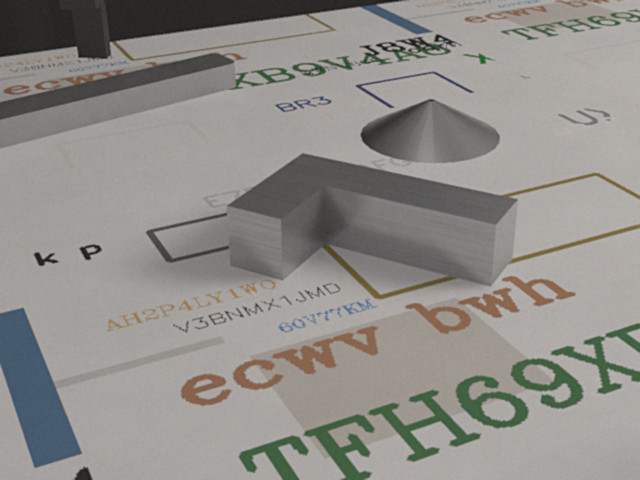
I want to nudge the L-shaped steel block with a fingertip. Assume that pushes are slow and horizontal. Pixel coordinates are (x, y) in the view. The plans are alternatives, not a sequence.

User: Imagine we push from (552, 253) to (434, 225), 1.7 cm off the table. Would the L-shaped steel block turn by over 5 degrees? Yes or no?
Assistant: No

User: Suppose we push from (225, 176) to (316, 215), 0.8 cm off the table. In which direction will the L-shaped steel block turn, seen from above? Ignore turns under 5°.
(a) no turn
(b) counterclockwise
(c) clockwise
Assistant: a

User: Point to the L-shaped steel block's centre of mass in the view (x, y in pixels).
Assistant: (362, 218)

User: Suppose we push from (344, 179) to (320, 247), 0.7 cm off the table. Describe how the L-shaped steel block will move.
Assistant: It slides, and turns counterclockwise by about 45° (seen from above).

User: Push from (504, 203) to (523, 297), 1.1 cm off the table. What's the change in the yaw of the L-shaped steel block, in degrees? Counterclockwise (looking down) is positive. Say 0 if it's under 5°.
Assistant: -24

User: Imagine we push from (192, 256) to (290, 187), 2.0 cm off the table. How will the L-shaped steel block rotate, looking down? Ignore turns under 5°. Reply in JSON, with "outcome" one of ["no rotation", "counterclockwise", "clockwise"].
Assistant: {"outcome": "clockwise"}

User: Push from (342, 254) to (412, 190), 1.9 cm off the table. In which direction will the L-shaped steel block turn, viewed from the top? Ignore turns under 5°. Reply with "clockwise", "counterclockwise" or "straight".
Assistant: counterclockwise

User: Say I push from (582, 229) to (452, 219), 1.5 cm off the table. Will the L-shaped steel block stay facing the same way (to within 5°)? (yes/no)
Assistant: yes

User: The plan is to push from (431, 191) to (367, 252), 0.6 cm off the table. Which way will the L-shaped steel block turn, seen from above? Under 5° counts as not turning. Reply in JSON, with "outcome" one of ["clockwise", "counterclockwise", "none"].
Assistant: {"outcome": "clockwise"}

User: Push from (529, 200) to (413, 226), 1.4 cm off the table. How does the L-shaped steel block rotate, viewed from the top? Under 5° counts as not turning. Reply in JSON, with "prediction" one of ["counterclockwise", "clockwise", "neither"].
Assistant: {"prediction": "clockwise"}

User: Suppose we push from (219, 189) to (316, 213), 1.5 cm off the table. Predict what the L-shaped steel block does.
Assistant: It slides, and turns counterclockwise by about 10° (seen from above).

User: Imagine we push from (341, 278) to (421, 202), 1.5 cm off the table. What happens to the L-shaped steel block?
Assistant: It slides, and turns counterclockwise by about 30° (seen from above).

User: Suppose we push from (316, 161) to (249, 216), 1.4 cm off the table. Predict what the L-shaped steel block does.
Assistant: It slides, and turns counterclockwise by about 35° (seen from above).

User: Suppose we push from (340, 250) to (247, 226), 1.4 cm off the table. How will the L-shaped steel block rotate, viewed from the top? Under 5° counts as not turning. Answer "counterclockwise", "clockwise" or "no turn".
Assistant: clockwise
